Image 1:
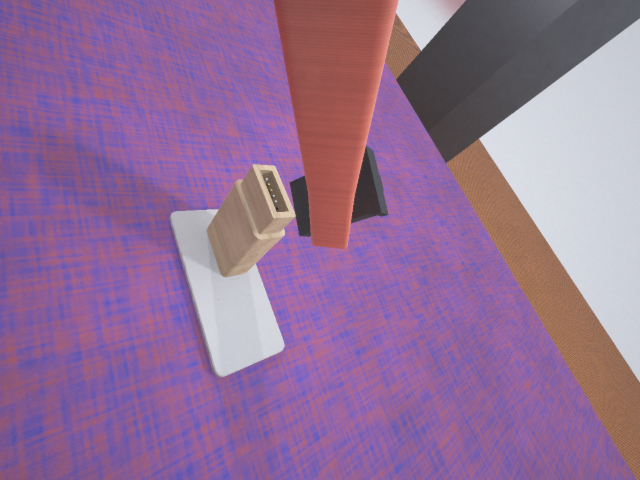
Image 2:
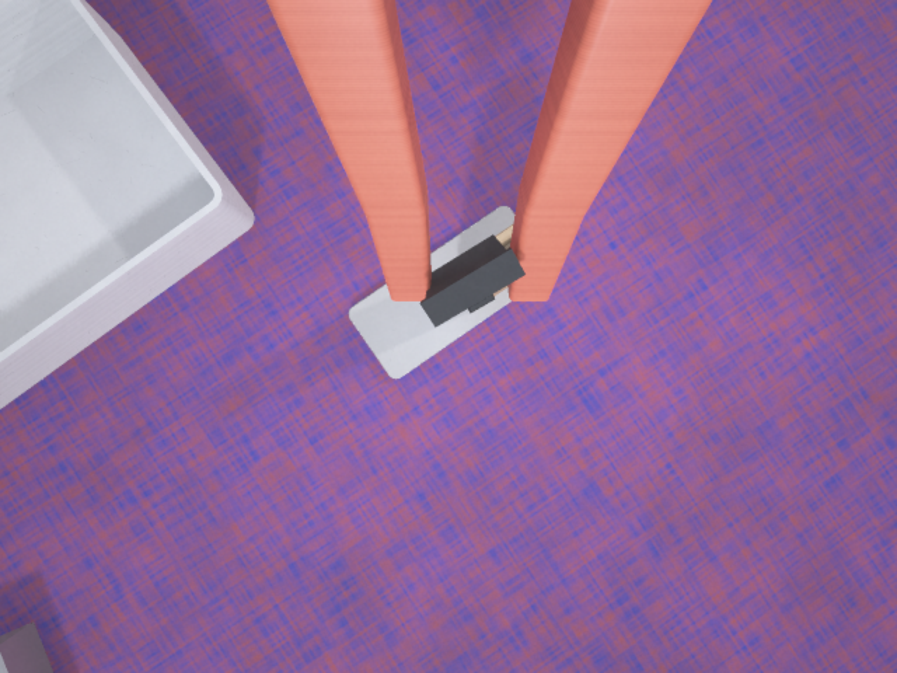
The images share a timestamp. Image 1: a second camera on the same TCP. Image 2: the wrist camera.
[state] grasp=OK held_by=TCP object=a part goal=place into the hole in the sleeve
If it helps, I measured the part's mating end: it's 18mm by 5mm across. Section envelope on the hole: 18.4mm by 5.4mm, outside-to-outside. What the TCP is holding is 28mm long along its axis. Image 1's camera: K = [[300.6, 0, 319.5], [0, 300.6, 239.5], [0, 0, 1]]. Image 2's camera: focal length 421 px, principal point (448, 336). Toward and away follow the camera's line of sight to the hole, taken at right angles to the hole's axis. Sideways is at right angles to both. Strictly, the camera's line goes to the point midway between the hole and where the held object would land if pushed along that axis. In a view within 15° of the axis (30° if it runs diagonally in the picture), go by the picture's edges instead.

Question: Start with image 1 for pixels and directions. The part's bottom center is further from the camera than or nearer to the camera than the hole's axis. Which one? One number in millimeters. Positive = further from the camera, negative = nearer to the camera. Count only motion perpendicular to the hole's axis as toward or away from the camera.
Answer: -10.7
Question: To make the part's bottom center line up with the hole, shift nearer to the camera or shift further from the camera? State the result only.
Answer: Further
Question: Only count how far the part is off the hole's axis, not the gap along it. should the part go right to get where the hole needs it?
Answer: no
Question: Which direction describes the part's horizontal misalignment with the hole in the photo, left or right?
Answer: Right
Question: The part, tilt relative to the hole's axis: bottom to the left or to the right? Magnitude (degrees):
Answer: 21.3° left
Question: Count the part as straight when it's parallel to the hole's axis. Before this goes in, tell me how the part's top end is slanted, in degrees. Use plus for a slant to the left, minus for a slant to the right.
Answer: -21.3°
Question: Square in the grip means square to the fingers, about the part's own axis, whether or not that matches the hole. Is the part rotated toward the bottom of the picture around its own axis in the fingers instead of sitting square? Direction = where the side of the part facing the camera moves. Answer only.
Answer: Yes
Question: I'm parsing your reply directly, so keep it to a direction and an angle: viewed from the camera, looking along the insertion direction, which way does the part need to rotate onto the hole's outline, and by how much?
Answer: counterclockwise 2.7°
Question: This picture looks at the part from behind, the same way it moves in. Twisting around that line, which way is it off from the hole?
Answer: Clockwise.
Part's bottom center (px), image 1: (298, 209)
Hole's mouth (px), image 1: (274, 190)
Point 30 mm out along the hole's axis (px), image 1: (319, 133)
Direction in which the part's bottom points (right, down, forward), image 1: [-0.82, 0.25, 0.52]
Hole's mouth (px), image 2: (512, 247)
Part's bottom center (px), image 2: (466, 262)
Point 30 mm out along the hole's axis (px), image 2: (540, 211)
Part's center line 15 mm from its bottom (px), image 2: (469, 275)
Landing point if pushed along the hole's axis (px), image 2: (463, 270)
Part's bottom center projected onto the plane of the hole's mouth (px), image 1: (282, 226)
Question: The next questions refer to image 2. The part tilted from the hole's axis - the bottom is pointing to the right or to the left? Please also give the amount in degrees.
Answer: 1.9° right
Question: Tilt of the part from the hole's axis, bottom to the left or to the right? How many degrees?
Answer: 1.9° right
